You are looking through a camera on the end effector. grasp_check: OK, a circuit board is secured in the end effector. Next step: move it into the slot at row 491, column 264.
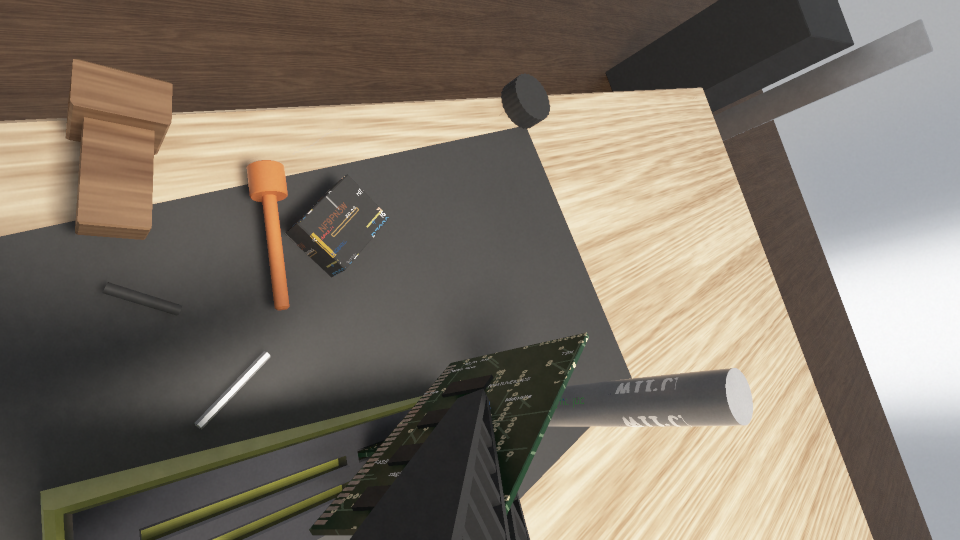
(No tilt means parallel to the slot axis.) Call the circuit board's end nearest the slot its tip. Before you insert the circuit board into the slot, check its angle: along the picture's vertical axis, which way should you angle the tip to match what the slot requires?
Up

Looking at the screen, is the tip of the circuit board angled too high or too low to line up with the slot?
Too low

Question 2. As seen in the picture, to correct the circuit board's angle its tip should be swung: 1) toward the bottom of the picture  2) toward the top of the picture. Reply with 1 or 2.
2

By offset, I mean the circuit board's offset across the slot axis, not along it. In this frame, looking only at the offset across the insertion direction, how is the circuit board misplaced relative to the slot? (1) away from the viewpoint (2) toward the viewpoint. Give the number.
1

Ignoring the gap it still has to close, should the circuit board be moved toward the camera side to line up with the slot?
Yes

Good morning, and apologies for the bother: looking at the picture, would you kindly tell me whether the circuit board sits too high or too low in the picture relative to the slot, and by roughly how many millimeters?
Too high, by 14.3 mm

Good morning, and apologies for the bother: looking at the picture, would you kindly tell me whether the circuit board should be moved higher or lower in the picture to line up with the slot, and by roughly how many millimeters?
Lower, by 14.3 mm

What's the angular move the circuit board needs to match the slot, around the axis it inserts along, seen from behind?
24.5 degrees clockwise
